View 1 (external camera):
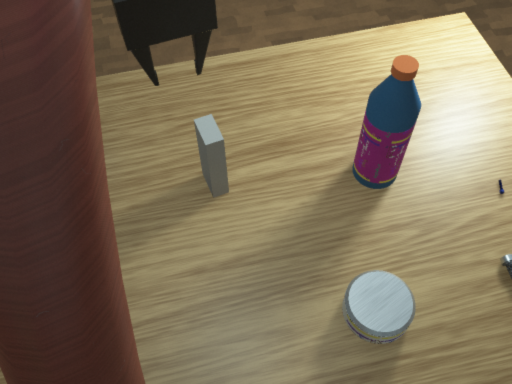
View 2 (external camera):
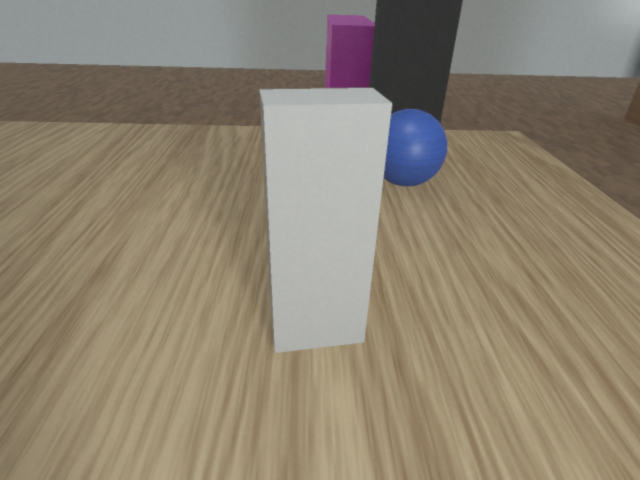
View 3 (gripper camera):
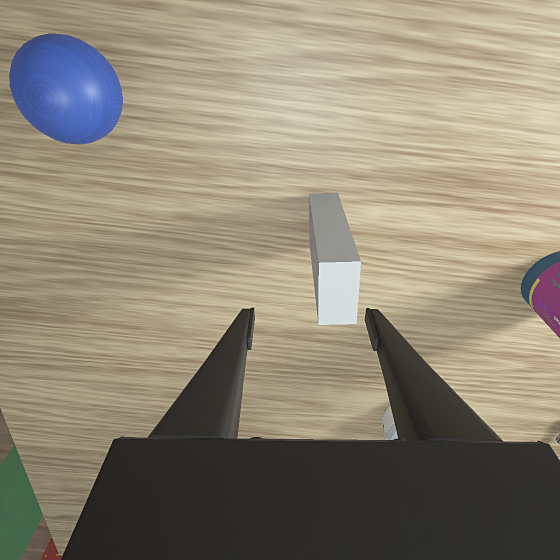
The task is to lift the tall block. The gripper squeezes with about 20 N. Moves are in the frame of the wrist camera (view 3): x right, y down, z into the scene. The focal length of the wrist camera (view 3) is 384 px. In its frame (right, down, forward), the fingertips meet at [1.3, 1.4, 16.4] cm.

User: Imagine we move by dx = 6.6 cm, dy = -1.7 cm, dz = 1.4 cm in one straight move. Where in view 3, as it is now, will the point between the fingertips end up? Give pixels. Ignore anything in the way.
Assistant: [449, 273]

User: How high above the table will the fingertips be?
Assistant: 16.4 cm

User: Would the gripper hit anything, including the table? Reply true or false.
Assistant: false
